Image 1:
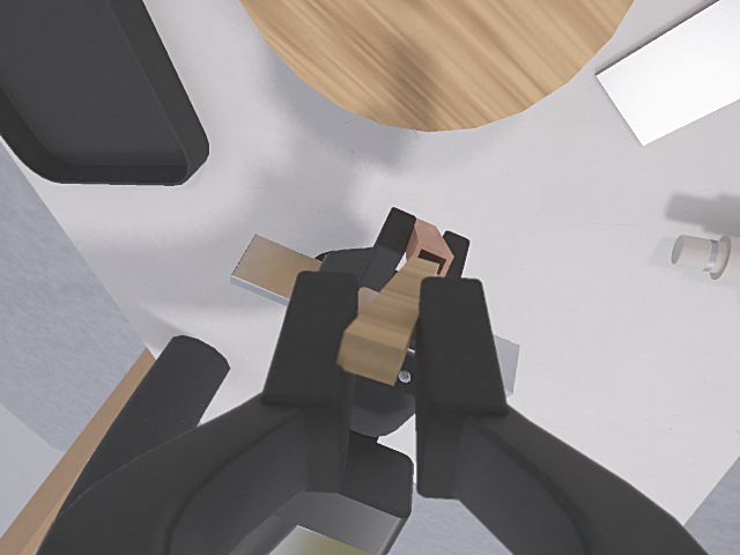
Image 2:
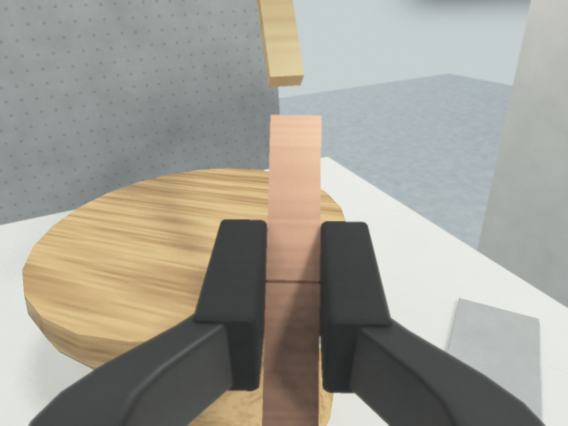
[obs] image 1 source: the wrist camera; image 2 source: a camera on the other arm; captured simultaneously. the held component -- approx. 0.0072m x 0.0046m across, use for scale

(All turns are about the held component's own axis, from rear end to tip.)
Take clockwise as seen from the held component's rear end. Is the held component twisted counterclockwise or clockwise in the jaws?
clockwise
